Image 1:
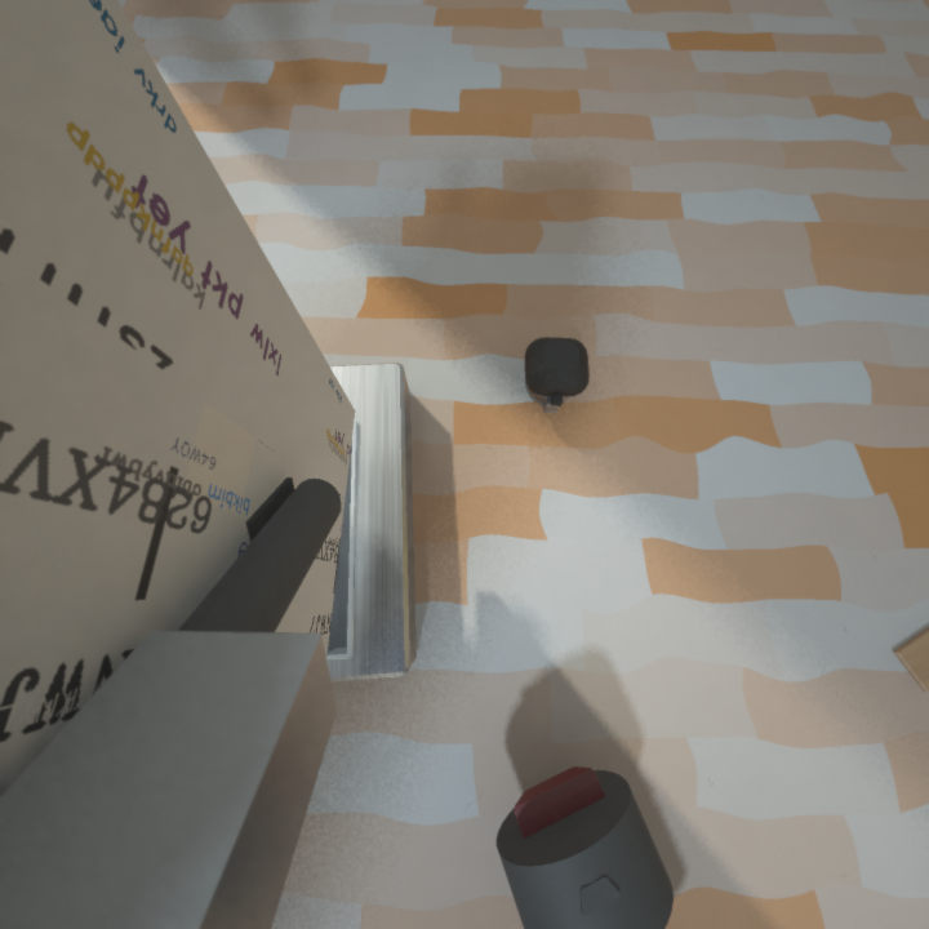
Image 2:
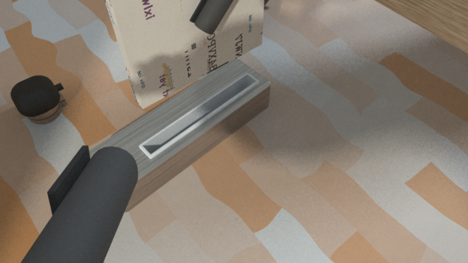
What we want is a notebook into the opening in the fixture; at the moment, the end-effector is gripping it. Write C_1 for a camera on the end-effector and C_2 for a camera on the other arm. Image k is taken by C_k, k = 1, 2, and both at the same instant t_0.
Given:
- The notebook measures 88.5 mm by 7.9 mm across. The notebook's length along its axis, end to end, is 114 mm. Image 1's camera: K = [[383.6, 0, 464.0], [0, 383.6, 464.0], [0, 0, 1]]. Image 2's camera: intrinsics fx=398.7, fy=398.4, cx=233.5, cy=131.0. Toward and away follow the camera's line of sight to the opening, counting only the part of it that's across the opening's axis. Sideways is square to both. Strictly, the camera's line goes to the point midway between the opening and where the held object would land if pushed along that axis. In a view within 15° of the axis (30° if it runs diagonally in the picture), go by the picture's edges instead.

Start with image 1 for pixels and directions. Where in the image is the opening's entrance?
(338, 528)
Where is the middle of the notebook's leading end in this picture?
(329, 537)
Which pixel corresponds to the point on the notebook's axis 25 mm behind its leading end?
(298, 524)
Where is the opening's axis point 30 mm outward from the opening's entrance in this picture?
(310, 514)
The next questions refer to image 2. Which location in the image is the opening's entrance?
(202, 111)
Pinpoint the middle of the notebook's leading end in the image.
(202, 72)
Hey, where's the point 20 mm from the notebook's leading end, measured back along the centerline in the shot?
(200, 46)
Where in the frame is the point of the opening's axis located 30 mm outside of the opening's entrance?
(198, 78)
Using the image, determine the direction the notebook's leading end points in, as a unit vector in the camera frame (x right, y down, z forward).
[0.01, 0.61, 0.79]
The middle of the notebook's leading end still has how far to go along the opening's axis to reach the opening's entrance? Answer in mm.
27 mm
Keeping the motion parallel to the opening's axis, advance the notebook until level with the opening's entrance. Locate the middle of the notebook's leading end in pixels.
(205, 101)
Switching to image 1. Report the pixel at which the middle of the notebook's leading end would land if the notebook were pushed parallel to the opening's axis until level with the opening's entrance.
(351, 546)
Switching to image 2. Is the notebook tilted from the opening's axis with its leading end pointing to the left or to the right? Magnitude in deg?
0°
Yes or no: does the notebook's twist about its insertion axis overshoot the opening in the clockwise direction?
Yes
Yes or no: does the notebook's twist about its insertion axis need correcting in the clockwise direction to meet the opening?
No
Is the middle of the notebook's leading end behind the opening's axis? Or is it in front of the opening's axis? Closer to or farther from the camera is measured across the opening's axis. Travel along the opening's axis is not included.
Behind
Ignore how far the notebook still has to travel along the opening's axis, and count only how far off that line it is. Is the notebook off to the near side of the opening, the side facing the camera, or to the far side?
far
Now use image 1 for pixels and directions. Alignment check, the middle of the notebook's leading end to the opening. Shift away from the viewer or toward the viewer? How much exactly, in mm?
Away, 8 mm
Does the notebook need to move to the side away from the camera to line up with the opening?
Yes
